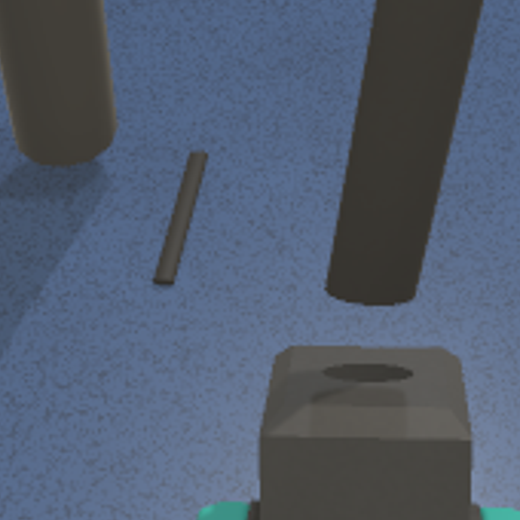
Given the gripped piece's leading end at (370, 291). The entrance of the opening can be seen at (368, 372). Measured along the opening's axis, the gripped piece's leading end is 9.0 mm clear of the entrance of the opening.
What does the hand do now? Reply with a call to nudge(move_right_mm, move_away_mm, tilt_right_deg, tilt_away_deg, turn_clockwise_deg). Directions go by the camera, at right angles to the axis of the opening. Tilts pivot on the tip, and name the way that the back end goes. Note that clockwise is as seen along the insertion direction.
nudge(-0.1, 2.4, -8, 20, 8)
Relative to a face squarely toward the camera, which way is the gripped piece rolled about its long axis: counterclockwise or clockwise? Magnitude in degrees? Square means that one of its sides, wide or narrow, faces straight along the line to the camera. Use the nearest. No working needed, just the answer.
13° counterclockwise
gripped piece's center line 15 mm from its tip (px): (398, 156)
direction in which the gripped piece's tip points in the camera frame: [-0.15, 0.83, 0.54]
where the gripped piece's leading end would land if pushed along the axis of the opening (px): (368, 384)
